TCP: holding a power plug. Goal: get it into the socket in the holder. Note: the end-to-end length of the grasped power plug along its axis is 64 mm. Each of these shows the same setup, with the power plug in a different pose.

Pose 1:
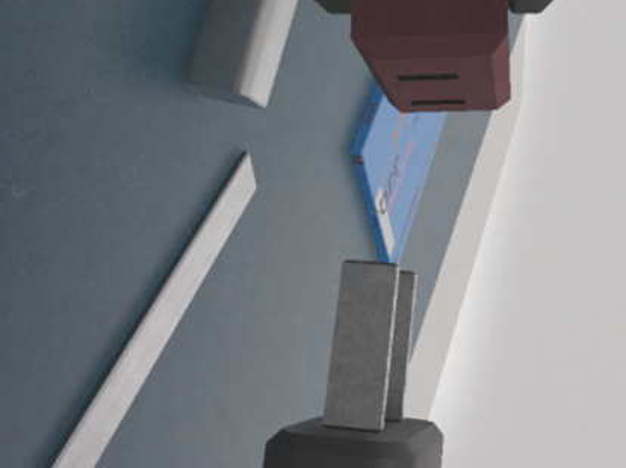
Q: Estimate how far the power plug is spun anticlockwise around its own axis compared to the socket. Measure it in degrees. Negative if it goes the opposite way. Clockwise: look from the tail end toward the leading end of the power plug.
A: 3

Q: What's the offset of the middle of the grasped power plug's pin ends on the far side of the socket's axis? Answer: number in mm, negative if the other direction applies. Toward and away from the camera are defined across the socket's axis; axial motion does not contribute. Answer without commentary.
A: 0.4

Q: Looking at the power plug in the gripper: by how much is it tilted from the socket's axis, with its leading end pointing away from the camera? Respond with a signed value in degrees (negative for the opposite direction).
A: 0
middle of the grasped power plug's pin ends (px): (382, 265)
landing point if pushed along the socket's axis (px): (384, 91)

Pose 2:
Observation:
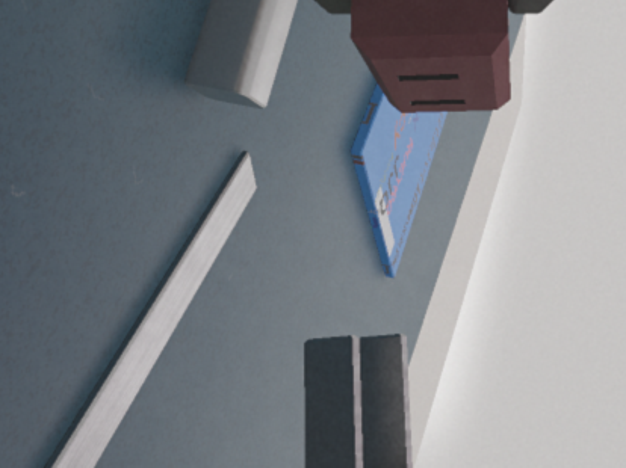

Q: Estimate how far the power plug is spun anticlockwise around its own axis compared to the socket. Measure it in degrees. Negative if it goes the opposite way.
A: 18

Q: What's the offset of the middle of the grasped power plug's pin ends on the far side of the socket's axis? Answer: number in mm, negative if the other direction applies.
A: 4.7

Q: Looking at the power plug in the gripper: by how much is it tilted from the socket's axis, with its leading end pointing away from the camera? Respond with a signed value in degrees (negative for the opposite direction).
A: 2
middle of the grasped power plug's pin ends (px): (357, 336)
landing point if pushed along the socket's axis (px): (363, 99)
